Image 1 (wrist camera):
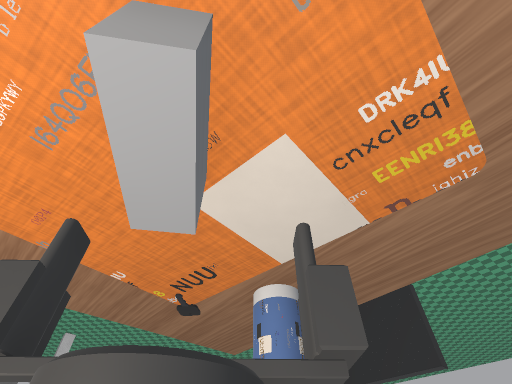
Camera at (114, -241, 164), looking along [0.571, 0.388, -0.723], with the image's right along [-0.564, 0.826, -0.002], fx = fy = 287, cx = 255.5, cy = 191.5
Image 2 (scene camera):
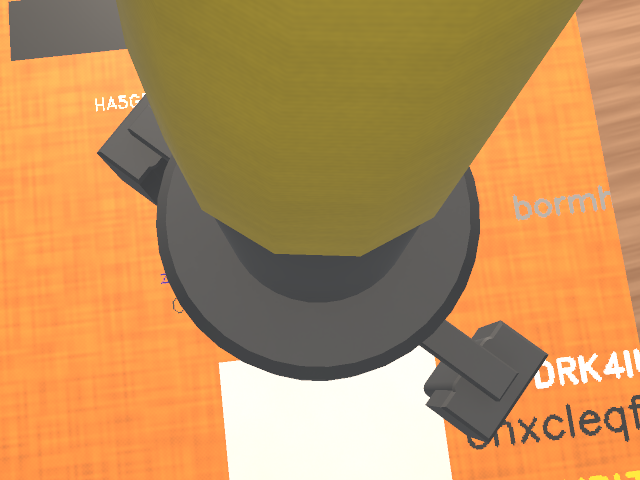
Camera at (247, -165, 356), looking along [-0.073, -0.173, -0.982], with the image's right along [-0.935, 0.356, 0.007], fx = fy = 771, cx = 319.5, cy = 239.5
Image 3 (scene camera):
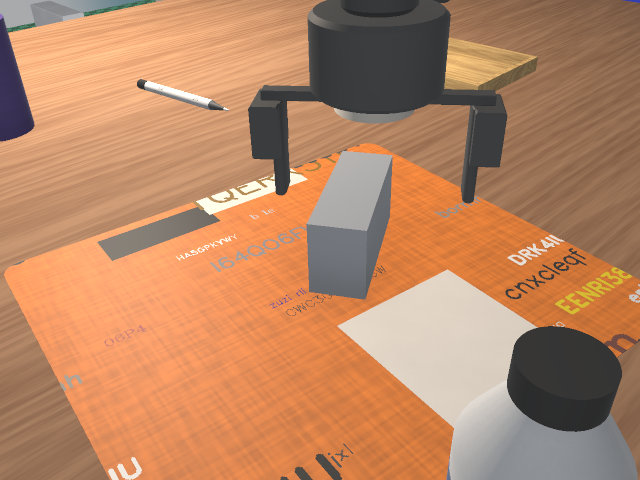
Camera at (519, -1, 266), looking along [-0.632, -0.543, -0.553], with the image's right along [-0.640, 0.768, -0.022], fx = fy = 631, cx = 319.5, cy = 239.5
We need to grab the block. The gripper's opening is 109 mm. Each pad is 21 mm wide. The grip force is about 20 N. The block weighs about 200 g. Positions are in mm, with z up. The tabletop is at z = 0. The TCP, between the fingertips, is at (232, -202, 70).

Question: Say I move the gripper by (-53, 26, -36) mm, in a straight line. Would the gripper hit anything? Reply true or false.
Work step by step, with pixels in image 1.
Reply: Path of the gripper's tip: (190, 232) to (288, 147)
Height above the table: 70 mm to 34 mm
After 31 mm, a finger hits the block at (120, 177).
Answer: true

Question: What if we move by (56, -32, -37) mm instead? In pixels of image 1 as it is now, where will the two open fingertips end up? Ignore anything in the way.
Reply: (40, 213) and (200, 216)

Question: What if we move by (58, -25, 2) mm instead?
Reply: (17, 268) and (200, 271)

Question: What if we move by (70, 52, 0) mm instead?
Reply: (139, 305) and (288, 307)

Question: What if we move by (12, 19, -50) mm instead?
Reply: (141, 193) and (297, 196)

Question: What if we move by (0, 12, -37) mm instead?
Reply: (131, 191) and (303, 195)

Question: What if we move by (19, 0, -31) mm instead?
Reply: (99, 208) and (271, 211)

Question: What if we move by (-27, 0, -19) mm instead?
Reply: (113, 174) and (324, 179)
